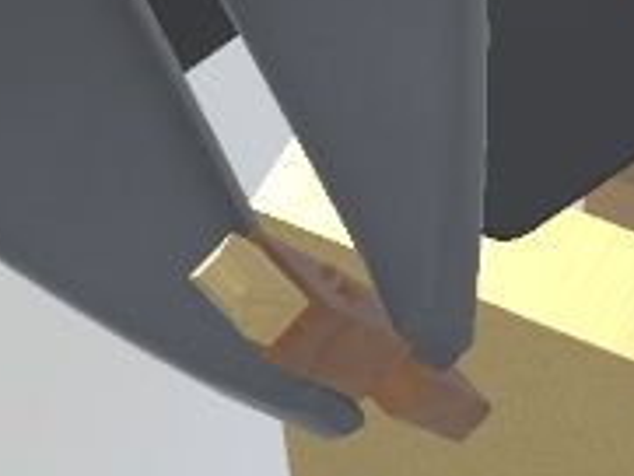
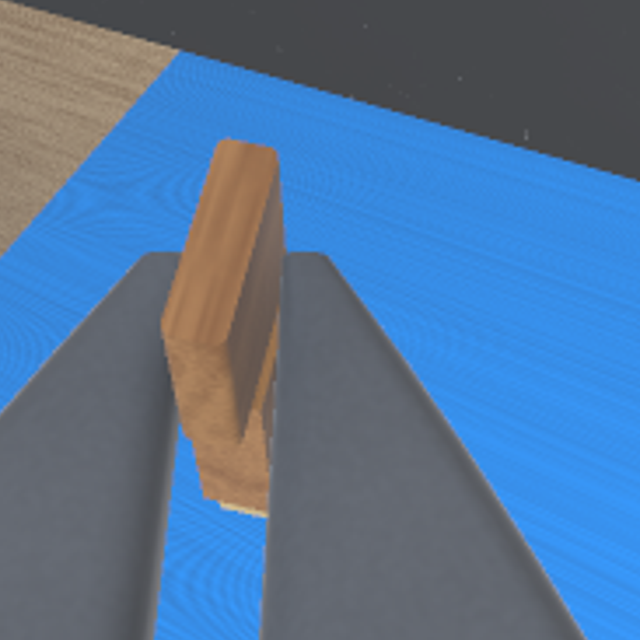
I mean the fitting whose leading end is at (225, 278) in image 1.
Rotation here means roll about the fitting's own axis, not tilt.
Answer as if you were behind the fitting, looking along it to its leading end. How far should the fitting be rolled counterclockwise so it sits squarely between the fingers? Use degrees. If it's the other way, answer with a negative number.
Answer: 12
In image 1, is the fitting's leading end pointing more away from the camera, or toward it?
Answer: Toward
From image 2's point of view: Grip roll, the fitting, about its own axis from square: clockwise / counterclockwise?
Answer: Clockwise
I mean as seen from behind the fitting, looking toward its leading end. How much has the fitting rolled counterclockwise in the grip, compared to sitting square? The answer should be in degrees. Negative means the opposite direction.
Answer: -12
